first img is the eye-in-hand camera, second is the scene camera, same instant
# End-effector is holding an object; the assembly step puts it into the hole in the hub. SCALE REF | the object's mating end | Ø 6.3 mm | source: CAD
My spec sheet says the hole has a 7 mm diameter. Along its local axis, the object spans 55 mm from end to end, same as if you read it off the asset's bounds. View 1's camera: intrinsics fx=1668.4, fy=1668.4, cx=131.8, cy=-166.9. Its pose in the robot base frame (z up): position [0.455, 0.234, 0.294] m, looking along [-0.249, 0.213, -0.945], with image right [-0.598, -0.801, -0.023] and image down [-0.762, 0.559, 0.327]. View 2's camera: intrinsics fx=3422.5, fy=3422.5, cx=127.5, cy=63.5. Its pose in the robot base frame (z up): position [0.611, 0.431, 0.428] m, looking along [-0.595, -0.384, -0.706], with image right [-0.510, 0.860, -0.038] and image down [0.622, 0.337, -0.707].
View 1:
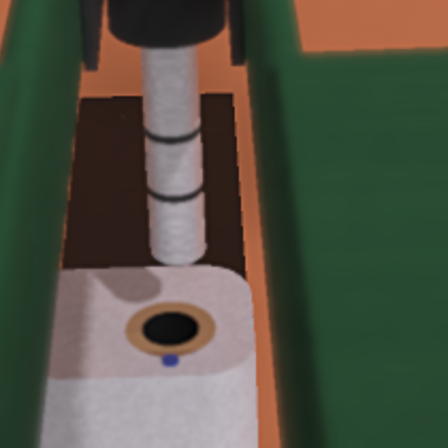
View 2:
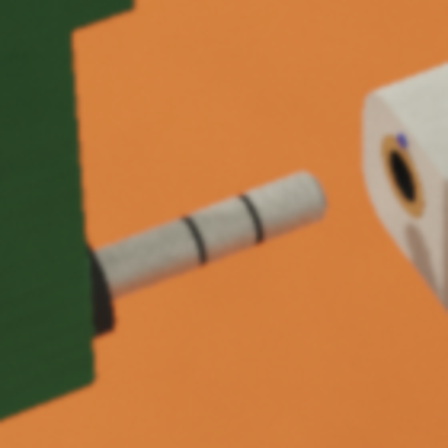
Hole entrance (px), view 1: [170, 328]
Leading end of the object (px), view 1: [178, 255]
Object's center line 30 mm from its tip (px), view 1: [167, 22]
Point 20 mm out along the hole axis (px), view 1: [163, 182]
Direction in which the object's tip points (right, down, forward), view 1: [0.05, 0.94, 0.33]
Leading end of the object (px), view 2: [318, 193]
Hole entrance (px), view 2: [402, 176]
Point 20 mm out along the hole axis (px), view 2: [254, 233]
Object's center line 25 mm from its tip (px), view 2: [130, 265]
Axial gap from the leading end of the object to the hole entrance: 10.7 mm
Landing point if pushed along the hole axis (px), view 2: [397, 163]
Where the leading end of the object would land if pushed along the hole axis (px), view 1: [182, 333]
